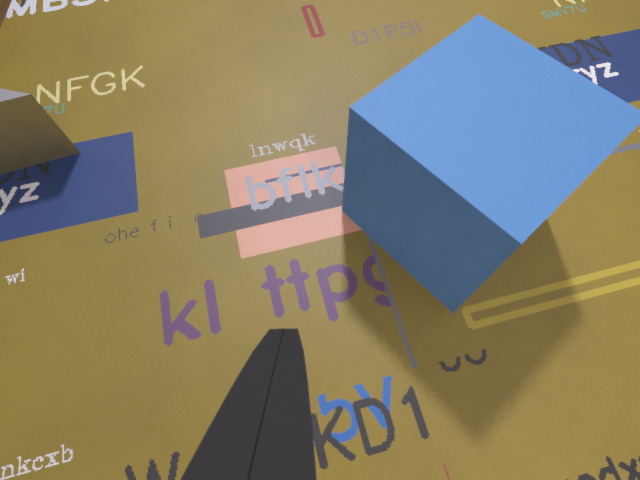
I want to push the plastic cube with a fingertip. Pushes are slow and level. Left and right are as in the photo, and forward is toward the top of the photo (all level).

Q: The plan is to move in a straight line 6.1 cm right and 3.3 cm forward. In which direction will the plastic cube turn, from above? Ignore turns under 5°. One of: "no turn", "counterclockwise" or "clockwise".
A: counterclockwise
